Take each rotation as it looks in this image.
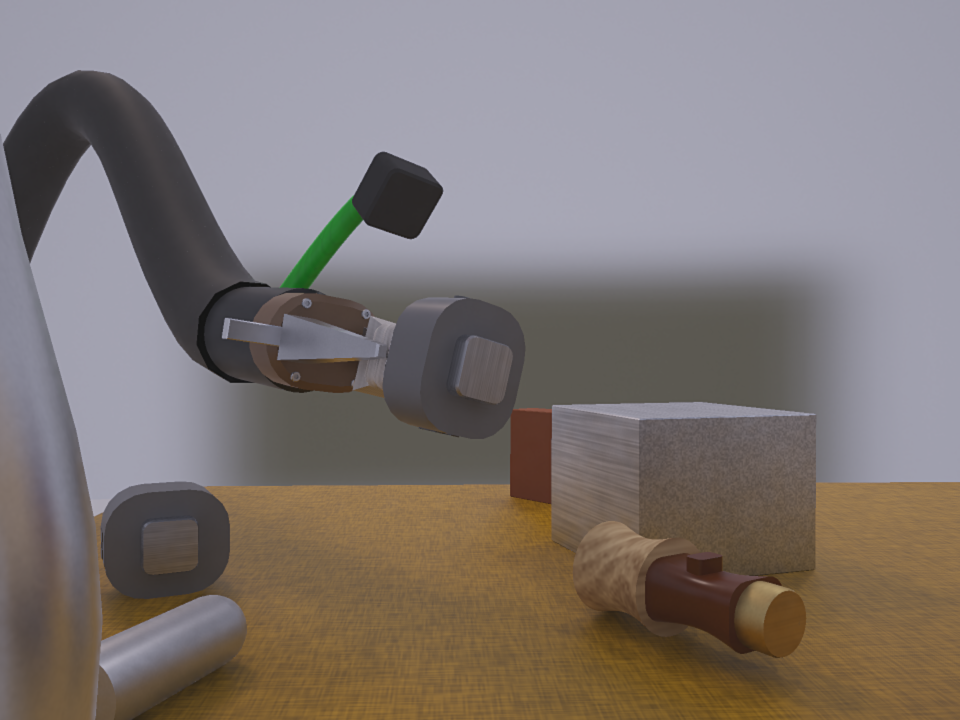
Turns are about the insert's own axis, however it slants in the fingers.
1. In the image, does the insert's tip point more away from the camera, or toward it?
Toward
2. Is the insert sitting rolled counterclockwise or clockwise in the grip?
Clockwise
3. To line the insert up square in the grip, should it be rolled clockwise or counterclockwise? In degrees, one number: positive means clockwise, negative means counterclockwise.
-6
